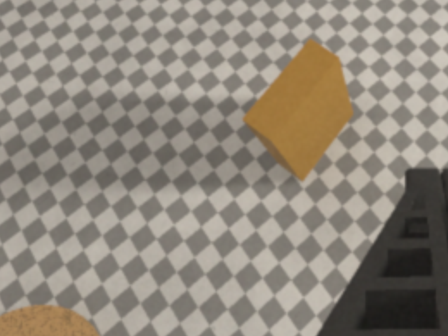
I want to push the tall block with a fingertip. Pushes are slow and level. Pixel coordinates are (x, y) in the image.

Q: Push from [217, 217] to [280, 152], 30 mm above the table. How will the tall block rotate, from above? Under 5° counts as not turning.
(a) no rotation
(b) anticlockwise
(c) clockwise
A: a
